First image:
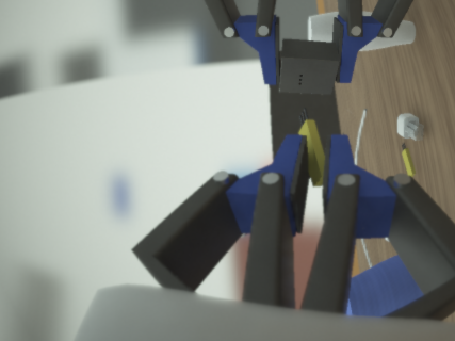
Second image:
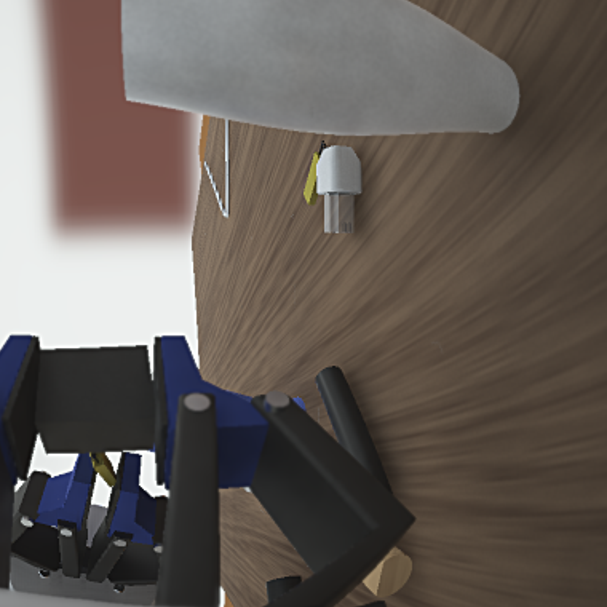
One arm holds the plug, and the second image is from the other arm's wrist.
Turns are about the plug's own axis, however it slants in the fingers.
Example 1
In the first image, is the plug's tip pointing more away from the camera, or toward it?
Away
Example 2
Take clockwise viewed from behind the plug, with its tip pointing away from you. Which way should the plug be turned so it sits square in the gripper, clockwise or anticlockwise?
Anticlockwise
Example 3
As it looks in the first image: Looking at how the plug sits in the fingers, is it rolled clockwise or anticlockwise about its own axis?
Clockwise
